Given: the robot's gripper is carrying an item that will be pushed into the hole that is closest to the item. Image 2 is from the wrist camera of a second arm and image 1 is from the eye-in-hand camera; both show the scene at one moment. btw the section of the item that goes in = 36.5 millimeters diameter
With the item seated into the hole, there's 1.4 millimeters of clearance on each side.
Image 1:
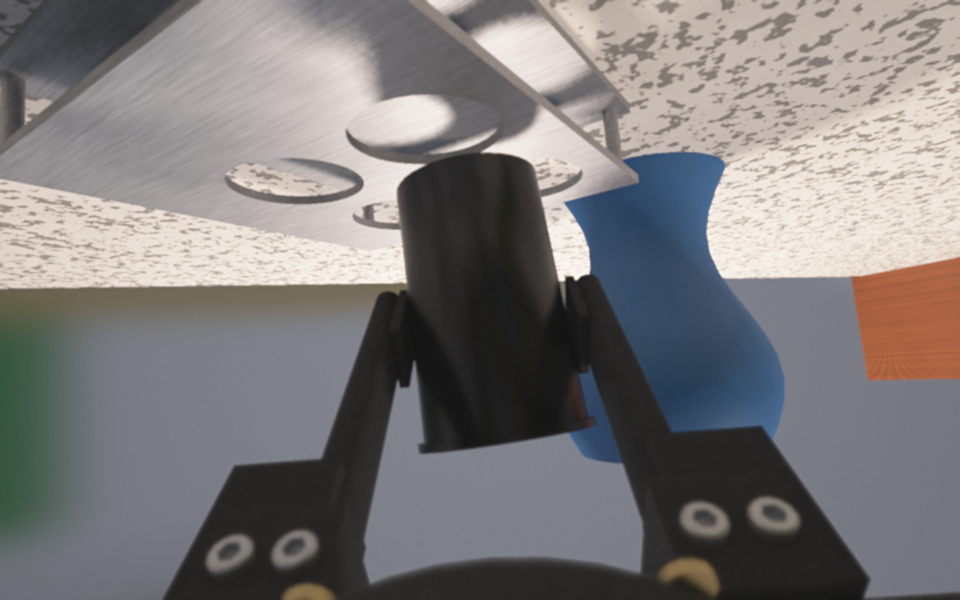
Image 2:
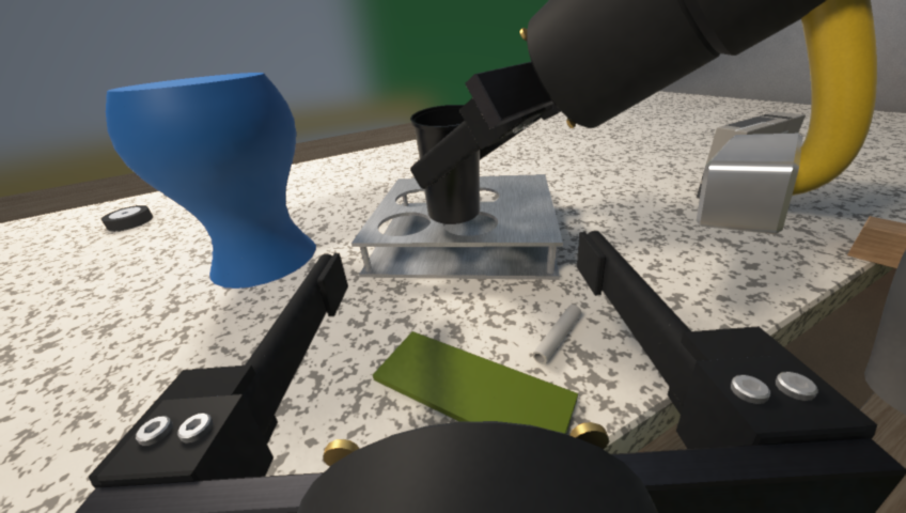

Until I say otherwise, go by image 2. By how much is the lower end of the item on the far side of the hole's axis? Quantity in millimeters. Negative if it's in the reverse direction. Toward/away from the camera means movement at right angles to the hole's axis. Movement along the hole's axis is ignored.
-2.2
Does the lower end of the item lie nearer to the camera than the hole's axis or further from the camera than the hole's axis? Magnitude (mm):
nearer, 2.2 mm
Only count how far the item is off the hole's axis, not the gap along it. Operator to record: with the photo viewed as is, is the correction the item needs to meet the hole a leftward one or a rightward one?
Rightward
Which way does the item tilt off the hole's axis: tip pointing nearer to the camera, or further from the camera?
further
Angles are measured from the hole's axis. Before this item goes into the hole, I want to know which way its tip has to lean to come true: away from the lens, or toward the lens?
Toward the lens
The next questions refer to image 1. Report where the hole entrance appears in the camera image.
(426, 134)
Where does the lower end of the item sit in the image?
(466, 186)
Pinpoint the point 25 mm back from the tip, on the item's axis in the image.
(481, 278)
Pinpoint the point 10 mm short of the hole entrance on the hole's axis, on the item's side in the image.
(428, 172)
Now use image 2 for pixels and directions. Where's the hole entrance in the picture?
(470, 222)
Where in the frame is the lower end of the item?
(453, 210)
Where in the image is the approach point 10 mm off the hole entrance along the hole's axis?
(469, 209)
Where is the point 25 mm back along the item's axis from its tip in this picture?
(451, 177)
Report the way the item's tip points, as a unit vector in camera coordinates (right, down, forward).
[0.07, 0.79, 0.61]
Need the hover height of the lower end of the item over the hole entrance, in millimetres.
11.7 mm
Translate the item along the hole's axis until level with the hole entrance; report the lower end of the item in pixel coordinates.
(455, 225)
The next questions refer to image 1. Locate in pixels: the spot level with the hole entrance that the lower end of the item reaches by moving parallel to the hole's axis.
(463, 143)
